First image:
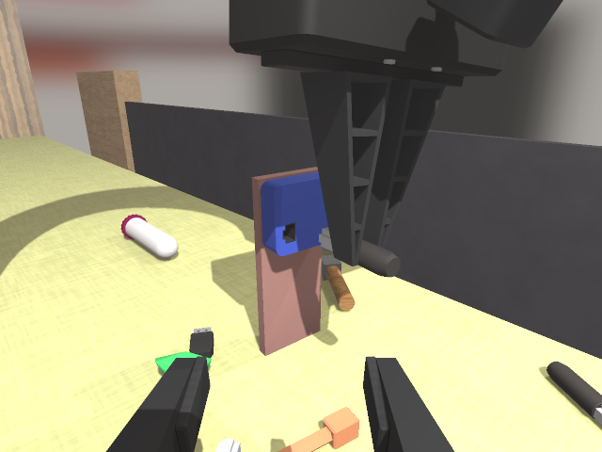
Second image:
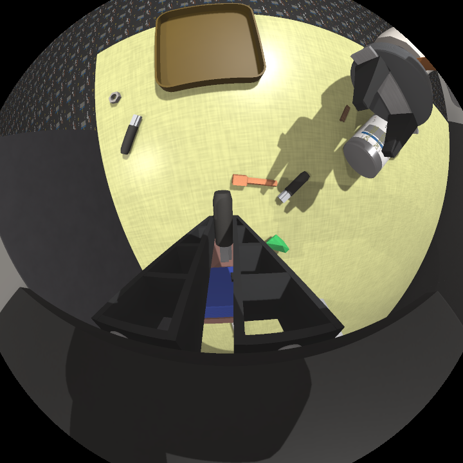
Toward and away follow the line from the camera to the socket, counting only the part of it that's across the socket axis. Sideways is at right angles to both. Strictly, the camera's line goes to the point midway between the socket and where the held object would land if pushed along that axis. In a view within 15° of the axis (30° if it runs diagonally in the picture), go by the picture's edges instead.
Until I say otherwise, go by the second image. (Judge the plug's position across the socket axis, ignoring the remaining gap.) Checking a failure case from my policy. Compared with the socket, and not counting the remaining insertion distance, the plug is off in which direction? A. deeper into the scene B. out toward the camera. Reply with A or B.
B

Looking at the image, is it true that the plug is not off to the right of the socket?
Yes

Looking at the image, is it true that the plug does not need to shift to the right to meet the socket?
No
